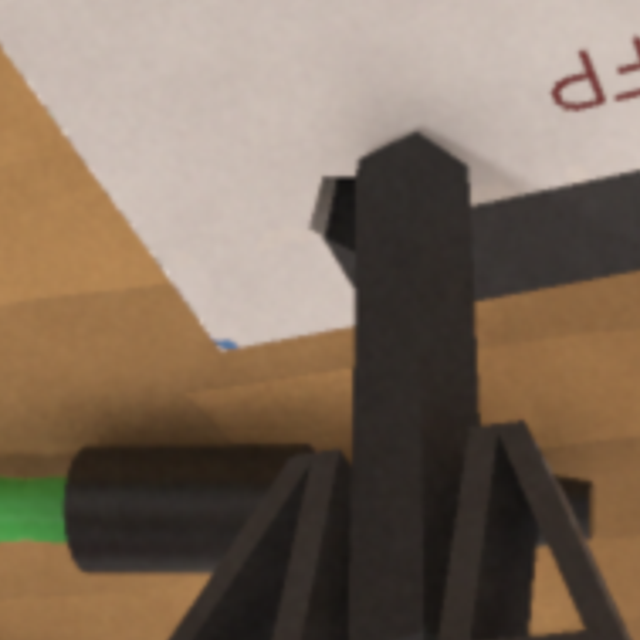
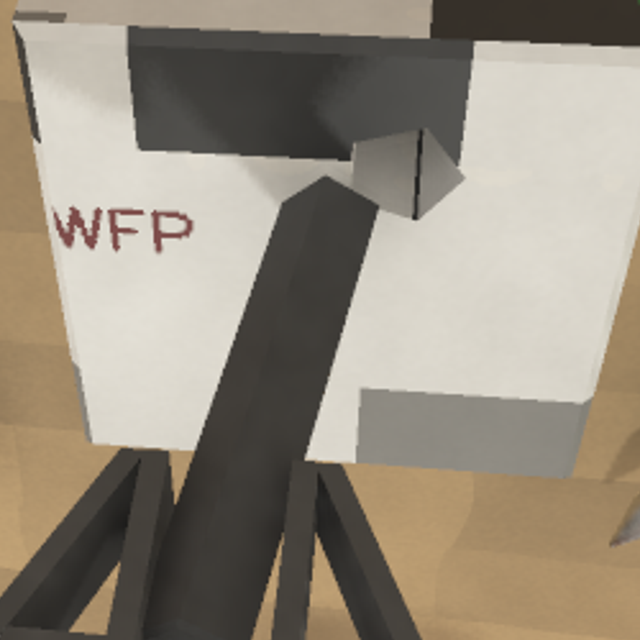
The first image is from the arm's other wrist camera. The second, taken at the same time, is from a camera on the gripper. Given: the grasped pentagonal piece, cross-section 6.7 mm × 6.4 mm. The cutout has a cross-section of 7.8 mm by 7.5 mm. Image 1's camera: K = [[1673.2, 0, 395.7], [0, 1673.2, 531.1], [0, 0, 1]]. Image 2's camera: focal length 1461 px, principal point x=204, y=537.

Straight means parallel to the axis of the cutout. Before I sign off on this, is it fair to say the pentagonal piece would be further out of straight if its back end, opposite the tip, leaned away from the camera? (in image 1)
No
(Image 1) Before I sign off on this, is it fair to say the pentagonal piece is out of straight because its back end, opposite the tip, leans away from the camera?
No
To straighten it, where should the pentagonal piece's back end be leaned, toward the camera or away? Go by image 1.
It should be leaned away from the camera.
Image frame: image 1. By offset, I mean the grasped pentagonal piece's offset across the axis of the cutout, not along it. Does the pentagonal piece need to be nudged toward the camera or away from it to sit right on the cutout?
Away from it
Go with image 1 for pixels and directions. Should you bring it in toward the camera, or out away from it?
Out away from it
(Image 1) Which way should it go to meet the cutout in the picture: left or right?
Left
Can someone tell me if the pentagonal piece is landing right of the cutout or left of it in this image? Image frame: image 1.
It's landing right of it.
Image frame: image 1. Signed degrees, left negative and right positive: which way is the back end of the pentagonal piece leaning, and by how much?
+7°
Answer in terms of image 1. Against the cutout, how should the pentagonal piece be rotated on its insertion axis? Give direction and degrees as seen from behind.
Clockwise 27°
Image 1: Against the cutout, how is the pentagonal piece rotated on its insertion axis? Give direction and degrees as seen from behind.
Anticlockwise 27°
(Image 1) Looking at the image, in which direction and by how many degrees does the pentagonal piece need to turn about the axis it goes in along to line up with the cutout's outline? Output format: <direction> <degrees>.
clockwise 27
